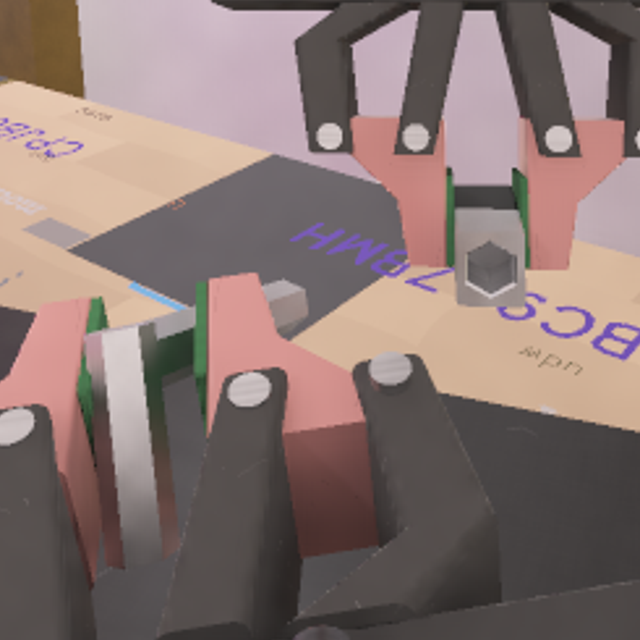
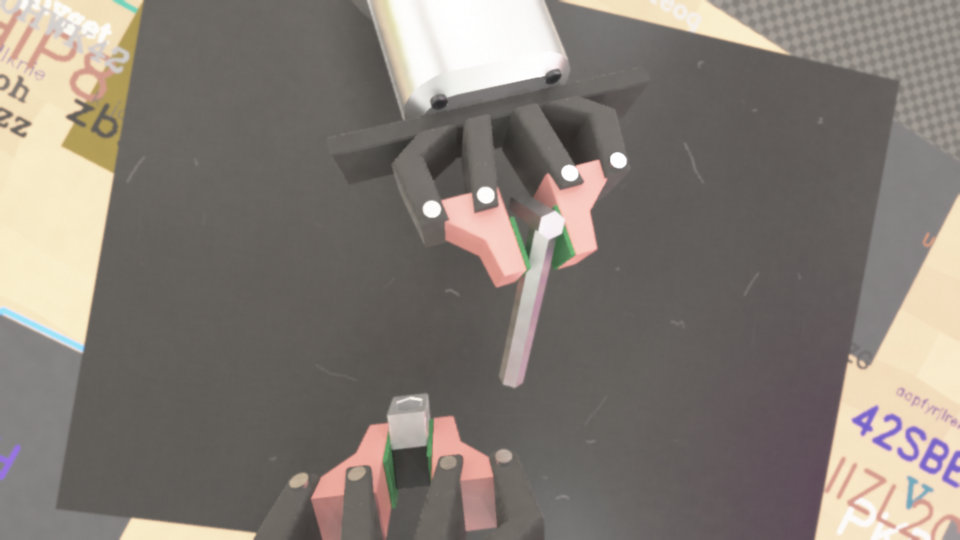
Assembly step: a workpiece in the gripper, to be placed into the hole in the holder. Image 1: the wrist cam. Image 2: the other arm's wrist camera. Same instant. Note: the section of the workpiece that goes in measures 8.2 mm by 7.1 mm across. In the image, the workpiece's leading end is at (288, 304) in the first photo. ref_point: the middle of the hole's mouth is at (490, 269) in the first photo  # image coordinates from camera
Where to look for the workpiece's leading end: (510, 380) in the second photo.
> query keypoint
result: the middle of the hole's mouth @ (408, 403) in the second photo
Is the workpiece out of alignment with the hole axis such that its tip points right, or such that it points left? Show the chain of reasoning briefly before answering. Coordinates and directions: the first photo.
Tip at (288, 304)
50 mm back along its center line: (146, 357)
If it were straight, that would be at (227, 495)
The difference has a component of 97.0 px left
At about 8.3 px/mm, that's 97.0 / 8.3 = 11.7 mm
Its tail end leans asin(11.7 / 50) = 14° that way, so its tip points right
Answer: Right
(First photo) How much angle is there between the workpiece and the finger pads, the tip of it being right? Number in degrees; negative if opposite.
+20
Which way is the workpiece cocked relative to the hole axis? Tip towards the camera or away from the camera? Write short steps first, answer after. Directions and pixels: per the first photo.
Tip at (288, 304)
50 mm back along its center line: (146, 357)
If it were straight, that would be at (227, 495)
The difference has a component of 108.2 px towards the camera
At about 8.04 px/mm, that's 108.2 / 8.04 = 13.5 mm
Its tail end leans asin(13.5 / 50) = 16° that way, so its tip points away from the camera
Answer: Away
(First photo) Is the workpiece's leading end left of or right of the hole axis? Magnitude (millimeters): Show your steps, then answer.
Tip at (288, 304), hole at (490, 269)
Gap along the axis ≈ 1.3 mm
Pushed straight in, it lands at (289, 301)
Its miss has a component of 197.5 px left
Scale that way ≈ 6.04 px/mm
Offset = 197.5 / 6.04 = 32.7 mm
Answer: Left, 32.7 mm
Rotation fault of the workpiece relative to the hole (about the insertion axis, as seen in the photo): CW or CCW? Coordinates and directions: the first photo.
CCW
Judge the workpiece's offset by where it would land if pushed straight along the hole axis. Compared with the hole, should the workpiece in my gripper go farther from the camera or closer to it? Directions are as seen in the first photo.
It should go closer to the camera.
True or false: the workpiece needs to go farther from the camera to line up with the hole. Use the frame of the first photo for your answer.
False
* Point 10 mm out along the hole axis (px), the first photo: (494, 296)
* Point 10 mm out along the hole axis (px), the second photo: (405, 373)
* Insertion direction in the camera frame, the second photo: [0.08, 0.99, 0.11]
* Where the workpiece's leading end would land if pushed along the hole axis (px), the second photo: (510, 384)
